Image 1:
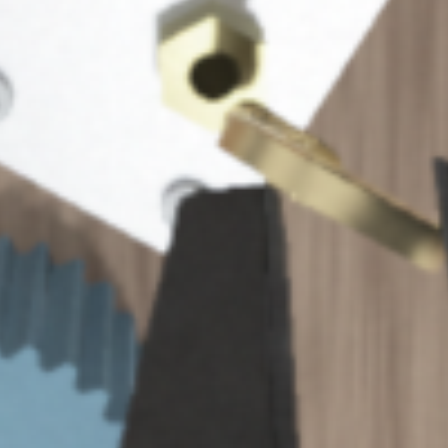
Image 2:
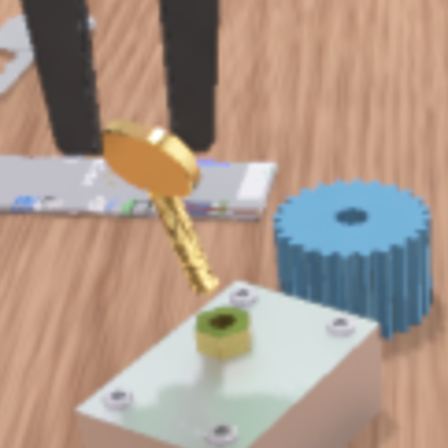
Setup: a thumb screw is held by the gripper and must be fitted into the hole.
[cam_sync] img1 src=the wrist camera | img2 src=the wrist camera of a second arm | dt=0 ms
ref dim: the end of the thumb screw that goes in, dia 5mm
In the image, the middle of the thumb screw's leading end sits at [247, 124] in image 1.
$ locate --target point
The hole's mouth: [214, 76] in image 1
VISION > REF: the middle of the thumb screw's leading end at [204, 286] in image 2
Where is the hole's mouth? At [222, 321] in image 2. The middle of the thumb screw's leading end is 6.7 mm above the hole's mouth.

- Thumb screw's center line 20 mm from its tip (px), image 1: [298, 163]
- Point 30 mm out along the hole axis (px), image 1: [224, 226]
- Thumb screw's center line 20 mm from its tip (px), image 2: [170, 208]
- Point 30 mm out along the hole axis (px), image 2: [203, 177]
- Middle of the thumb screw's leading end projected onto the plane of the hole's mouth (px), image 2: [208, 316]
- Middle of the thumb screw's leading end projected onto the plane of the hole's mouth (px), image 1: [244, 95]
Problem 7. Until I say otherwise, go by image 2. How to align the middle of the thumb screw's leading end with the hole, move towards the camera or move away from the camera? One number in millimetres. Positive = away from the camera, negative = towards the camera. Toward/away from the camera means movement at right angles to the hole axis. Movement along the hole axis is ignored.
-2.3
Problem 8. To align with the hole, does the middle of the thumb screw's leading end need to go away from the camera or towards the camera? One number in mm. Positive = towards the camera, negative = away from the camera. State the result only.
2.3
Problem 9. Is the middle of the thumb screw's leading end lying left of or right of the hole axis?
Left
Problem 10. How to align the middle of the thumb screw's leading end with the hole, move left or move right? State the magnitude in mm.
2.5 mm right
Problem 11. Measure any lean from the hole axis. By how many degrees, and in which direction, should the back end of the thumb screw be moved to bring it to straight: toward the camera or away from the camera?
13.6°, away from the camera
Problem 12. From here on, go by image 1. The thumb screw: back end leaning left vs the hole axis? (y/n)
No
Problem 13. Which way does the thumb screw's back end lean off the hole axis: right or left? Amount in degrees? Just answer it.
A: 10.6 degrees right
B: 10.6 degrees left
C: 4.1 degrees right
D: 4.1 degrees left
A
